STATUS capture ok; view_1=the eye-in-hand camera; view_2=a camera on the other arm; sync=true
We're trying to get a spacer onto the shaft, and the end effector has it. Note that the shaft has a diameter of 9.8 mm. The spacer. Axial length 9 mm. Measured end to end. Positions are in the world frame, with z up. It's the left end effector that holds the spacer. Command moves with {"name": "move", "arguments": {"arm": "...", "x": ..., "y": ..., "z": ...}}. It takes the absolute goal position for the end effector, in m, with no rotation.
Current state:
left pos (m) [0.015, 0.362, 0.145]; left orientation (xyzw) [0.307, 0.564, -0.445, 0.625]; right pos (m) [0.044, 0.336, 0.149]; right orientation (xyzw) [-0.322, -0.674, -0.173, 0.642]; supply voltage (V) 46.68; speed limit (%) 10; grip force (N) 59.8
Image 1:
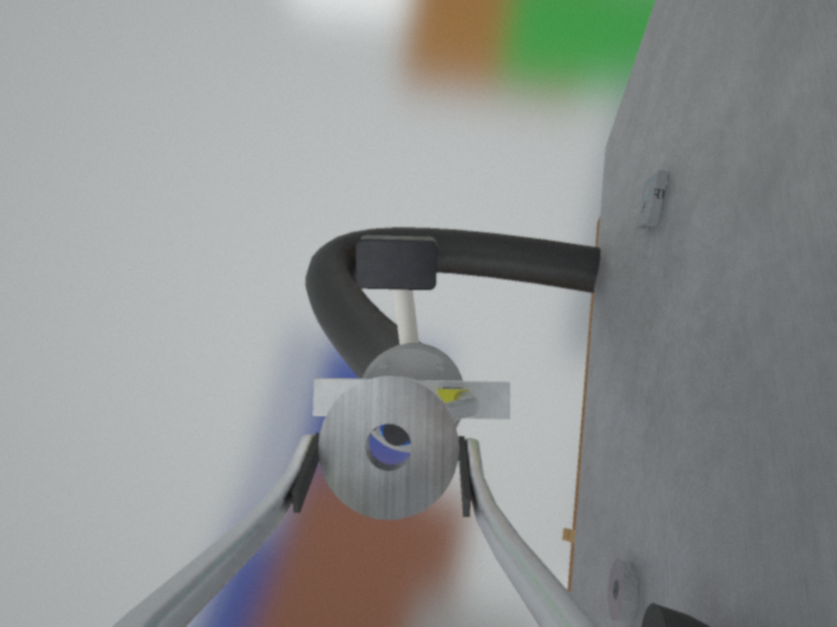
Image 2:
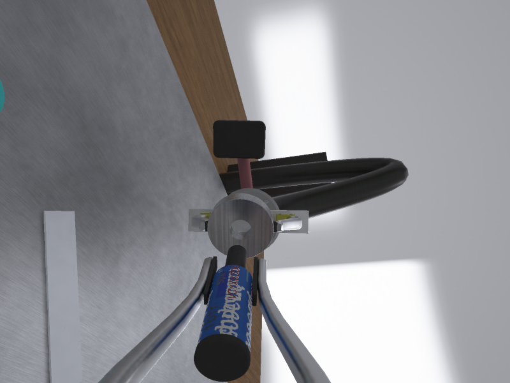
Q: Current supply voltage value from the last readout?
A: 46.68 V
